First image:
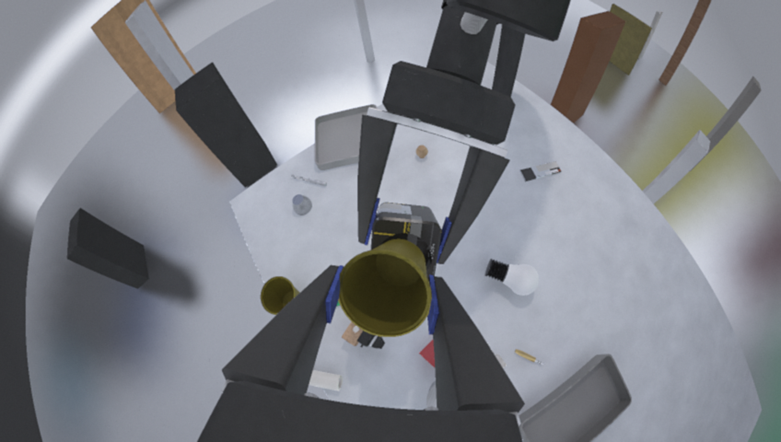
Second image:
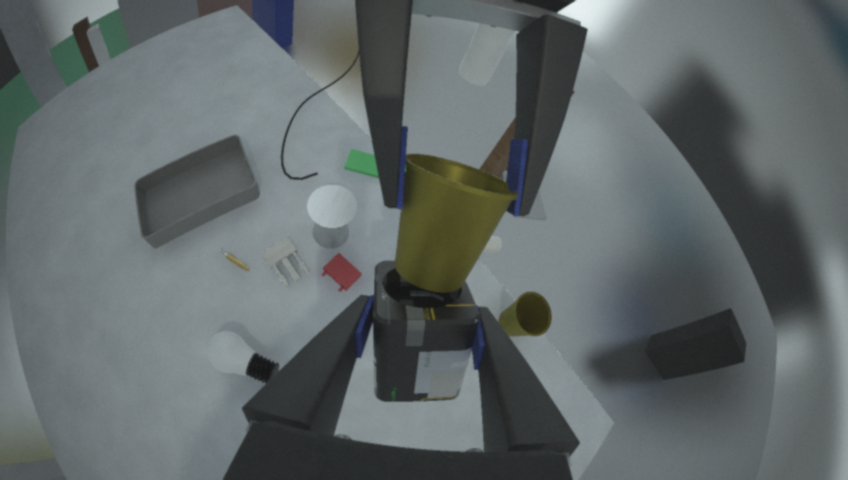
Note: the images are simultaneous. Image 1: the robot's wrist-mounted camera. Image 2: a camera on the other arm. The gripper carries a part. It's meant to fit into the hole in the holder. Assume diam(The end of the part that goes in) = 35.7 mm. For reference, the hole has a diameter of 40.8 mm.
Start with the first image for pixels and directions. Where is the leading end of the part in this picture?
[399, 263]
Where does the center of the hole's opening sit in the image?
[403, 260]
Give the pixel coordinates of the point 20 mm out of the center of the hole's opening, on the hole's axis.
[404, 271]
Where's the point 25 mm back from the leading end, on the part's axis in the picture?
[392, 277]
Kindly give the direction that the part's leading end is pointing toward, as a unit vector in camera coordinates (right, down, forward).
[0.23, -0.23, 0.95]
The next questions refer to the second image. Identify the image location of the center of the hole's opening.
[422, 283]
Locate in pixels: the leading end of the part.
[429, 270]
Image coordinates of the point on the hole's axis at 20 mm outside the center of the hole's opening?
[426, 248]
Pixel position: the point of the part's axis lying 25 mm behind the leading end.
[444, 225]
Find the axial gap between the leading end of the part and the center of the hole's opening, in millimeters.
8
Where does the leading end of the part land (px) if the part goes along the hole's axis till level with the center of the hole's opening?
[428, 284]
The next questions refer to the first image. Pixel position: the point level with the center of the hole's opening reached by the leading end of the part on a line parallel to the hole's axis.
[399, 259]
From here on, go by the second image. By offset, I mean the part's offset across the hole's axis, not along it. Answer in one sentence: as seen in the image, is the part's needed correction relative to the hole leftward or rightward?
Its needed correction is leftward.
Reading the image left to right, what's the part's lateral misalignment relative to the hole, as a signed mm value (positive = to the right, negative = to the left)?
+3 mm
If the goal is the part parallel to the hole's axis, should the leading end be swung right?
Yes
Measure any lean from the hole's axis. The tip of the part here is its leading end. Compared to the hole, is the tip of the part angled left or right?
Left.
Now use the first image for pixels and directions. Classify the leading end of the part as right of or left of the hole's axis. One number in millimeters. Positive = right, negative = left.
-3
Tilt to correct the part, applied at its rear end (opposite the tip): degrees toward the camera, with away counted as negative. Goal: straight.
-2.1°
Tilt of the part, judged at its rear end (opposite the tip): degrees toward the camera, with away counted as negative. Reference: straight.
2.1°
